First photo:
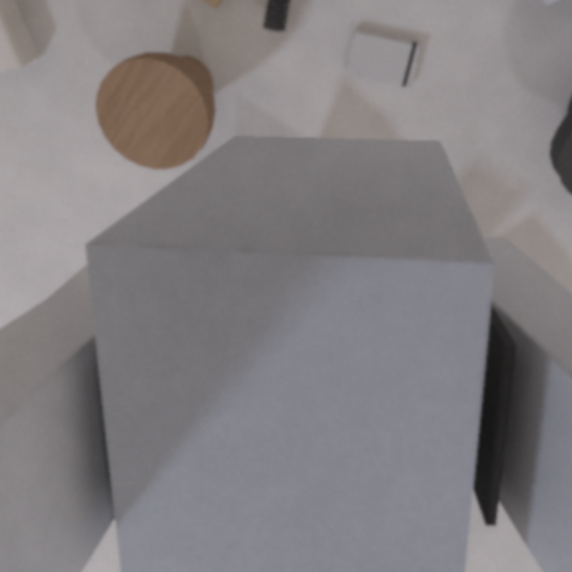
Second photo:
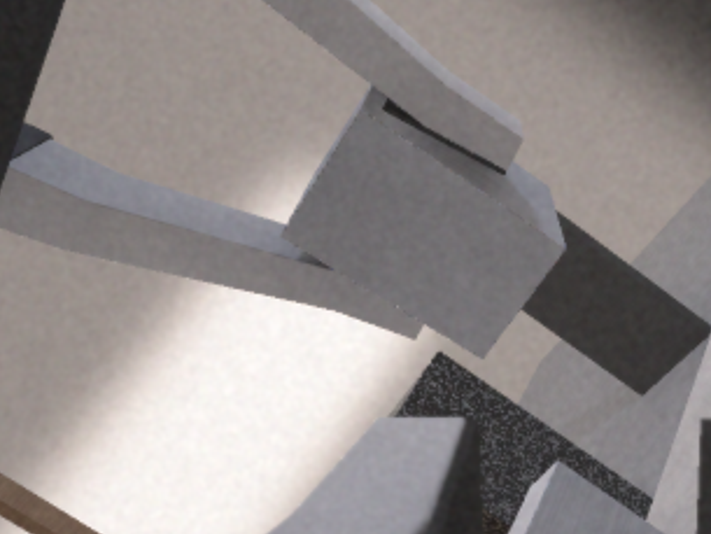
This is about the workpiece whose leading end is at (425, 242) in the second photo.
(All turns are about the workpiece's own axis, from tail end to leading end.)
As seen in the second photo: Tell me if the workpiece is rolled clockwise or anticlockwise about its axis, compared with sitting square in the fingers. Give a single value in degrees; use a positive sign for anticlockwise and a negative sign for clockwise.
-7
